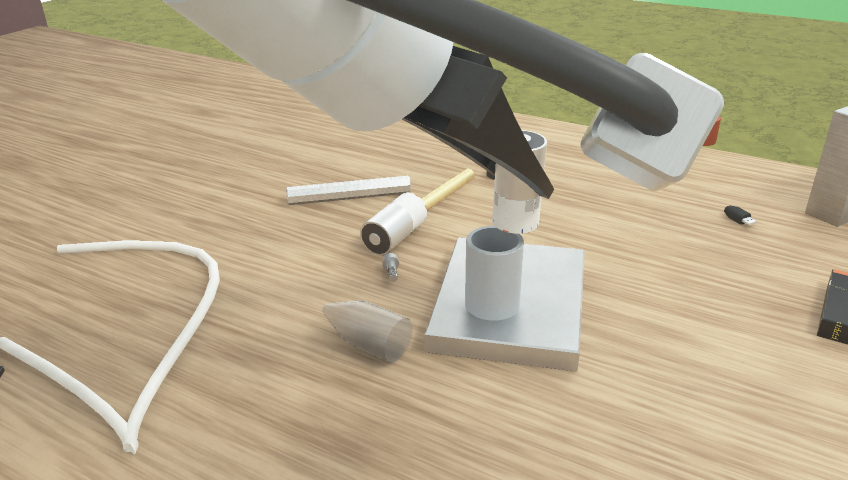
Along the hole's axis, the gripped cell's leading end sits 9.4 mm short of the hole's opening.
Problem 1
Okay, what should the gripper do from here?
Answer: Move the gripped cell 10.8 mm left and 4.4 mm towards the camera. Then slide it straight in.
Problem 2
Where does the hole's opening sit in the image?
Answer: (495, 239)
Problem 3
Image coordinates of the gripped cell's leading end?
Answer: (515, 222)
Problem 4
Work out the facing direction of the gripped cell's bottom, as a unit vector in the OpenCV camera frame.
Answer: [-0.01, 0.85, 0.53]
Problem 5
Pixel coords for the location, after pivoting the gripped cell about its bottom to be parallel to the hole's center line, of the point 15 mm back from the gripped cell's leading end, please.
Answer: (516, 198)
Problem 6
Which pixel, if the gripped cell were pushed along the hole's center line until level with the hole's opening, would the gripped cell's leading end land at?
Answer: (514, 236)
